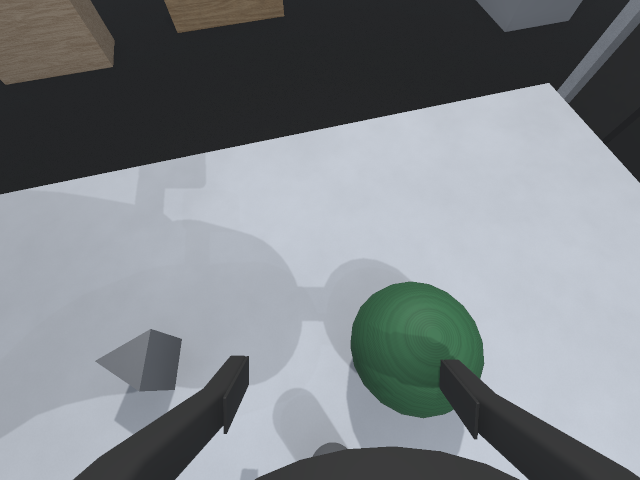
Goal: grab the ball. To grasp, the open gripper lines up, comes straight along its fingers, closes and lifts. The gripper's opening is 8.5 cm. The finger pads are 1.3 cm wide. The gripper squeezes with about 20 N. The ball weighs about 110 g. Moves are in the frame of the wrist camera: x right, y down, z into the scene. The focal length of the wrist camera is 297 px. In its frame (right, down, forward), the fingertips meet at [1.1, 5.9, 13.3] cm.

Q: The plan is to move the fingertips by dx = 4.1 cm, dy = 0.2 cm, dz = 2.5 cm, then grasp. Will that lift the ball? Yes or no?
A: Yes

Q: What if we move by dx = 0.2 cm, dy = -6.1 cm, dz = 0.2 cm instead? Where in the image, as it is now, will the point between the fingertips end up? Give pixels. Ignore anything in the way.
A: [348, 236]

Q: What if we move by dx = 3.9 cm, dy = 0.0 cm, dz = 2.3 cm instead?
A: [415, 352]

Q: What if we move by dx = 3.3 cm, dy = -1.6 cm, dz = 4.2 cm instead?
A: [394, 313]

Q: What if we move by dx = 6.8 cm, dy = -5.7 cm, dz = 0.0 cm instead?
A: [496, 244]
